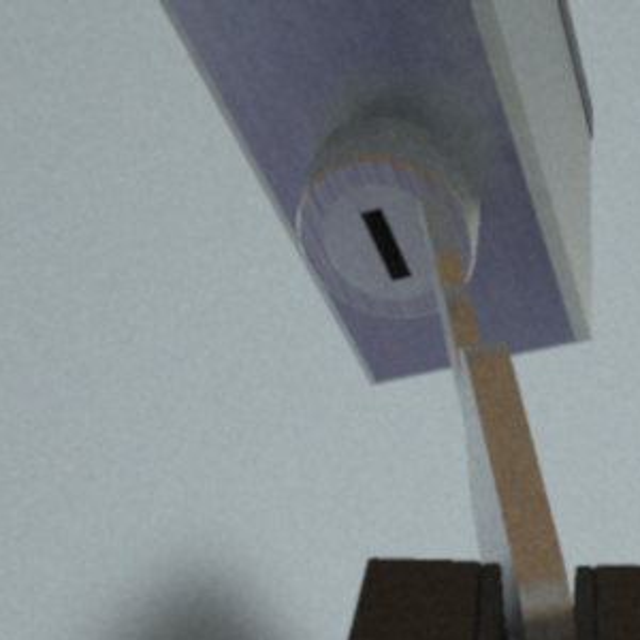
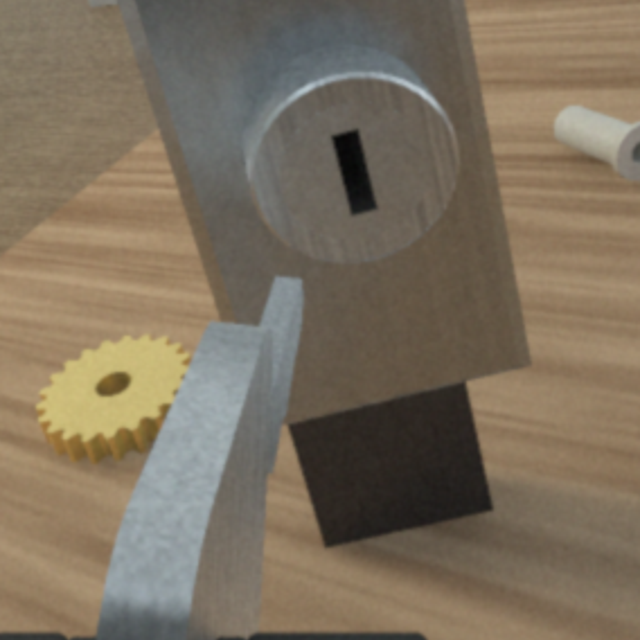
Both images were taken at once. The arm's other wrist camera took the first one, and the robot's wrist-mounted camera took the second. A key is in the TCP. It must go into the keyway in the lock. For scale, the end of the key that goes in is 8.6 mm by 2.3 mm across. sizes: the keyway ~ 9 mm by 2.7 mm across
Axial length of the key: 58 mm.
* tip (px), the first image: (431, 206)
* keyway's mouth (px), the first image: (386, 245)
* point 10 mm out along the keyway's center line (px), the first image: (376, 298)
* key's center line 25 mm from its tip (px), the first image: (474, 391)
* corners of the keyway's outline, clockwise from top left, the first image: (359, 212), (381, 207), (412, 276), (391, 281)
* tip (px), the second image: (289, 308)
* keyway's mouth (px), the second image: (354, 172)
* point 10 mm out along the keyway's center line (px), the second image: (375, 220)
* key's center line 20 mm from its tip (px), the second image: (260, 417)
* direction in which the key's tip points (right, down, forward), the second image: [0.23, -0.25, 0.94]
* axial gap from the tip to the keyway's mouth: 8 mm
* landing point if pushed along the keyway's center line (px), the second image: (279, 263)
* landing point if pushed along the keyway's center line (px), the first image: (438, 163)
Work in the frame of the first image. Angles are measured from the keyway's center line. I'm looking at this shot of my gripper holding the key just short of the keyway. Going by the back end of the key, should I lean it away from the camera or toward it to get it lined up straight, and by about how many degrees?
Toward the camera, 4.1°
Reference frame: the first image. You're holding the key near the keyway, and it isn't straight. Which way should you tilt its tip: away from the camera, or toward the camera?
away
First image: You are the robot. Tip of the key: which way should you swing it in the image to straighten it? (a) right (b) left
a
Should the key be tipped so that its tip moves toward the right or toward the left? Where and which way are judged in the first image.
Its tip should move toward the right.
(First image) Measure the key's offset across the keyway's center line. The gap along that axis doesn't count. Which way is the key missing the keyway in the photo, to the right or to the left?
It's missing it to the right.
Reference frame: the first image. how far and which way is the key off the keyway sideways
4 mm right
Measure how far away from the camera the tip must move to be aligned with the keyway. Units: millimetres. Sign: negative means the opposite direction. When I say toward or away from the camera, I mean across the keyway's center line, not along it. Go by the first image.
12
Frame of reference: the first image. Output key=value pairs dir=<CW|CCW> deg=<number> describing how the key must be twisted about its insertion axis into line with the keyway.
dir=CCW deg=16.7
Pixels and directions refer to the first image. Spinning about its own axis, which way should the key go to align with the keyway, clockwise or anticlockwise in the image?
It should go anticlockwise.
